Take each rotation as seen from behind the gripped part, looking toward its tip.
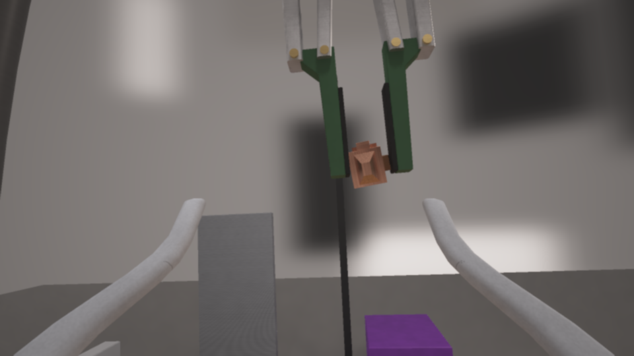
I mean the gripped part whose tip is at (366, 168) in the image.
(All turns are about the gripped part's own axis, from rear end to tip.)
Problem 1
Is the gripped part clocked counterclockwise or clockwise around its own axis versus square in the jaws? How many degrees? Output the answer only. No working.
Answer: clockwise, 7°
